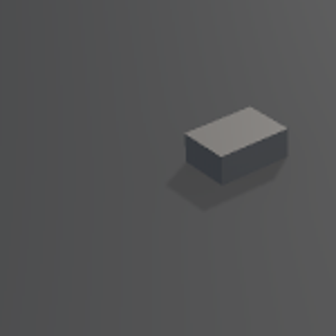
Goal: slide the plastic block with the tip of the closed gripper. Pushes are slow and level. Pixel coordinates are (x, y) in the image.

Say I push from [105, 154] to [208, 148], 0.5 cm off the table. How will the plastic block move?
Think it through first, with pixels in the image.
In the image, it goes mostly right.
The center of mass is at [236, 145].
The push's line passes through the center of mass.
Pushing right, through the center of mass, slides it with almost no turn.
Answer: It slides along with almost no turn.
